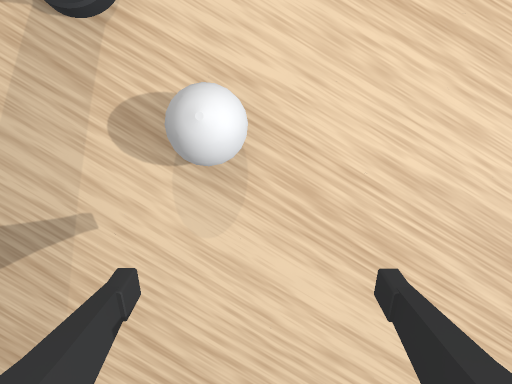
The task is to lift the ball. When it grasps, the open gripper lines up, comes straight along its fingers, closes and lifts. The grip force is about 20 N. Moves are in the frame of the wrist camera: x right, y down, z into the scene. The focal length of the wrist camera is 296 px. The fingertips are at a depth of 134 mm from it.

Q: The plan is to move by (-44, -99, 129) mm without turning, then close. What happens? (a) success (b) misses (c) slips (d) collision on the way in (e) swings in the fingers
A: a

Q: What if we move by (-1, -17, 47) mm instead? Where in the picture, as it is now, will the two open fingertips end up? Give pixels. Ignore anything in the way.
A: (167, 231) and (342, 231)

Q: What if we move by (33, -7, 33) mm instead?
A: (220, 251) and (410, 251)
